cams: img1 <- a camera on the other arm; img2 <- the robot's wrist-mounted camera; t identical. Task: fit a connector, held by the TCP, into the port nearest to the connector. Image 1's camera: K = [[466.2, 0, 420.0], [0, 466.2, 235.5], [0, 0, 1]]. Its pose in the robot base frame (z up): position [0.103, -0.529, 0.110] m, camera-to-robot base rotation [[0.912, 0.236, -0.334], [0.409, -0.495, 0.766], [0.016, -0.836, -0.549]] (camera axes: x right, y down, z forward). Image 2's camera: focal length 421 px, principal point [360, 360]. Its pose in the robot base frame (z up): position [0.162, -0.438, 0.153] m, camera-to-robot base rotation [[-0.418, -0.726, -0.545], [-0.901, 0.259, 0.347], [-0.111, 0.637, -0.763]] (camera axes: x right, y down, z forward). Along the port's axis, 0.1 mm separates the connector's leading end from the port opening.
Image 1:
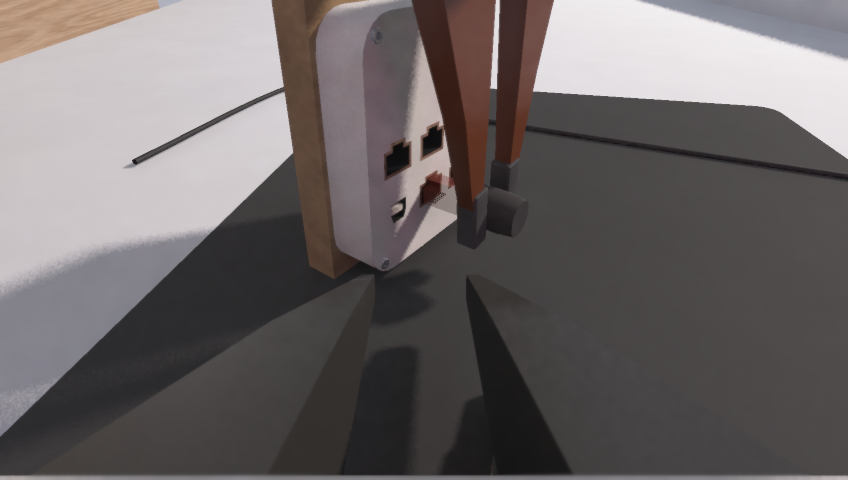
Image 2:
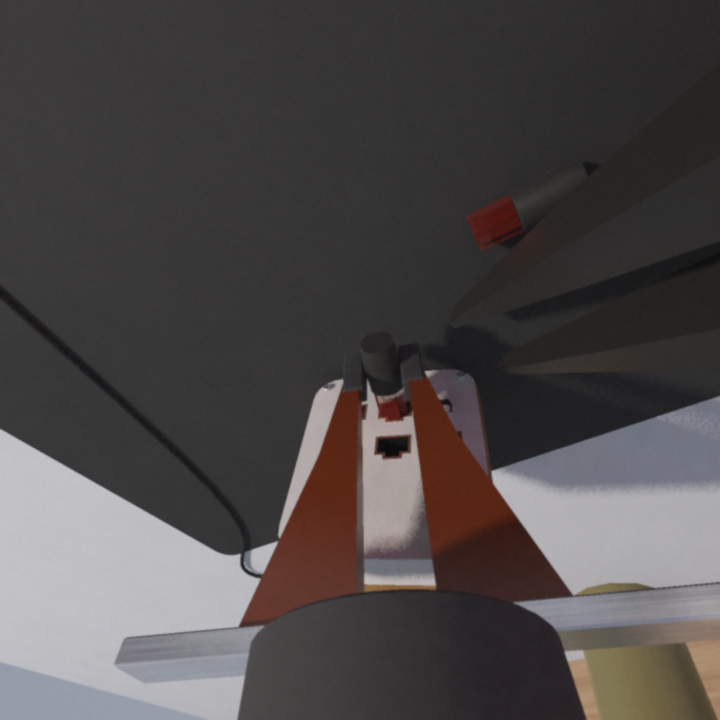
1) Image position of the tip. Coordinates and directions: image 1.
[431, 188]
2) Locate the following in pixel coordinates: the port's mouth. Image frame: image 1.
[430, 189]
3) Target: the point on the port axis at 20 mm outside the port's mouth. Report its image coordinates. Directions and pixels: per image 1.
[476, 206]
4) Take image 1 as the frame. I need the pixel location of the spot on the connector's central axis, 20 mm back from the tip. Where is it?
[478, 204]
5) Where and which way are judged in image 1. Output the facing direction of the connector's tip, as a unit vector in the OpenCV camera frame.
[-0.81, -0.33, 0.49]
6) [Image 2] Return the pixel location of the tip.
[393, 410]
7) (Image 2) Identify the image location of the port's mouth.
[395, 409]
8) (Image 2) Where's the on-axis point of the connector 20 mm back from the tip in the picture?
[385, 375]
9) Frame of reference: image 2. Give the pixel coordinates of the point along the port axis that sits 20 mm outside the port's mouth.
[386, 374]
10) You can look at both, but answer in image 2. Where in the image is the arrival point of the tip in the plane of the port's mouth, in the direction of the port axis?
[393, 410]
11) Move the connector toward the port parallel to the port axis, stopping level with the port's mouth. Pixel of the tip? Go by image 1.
[431, 188]
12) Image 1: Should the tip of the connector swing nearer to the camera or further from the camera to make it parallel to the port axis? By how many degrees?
0 degrees
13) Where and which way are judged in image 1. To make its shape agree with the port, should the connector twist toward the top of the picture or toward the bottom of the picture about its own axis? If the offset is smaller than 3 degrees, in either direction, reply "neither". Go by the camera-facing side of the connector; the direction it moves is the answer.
Up
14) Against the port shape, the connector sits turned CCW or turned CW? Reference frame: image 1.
CCW
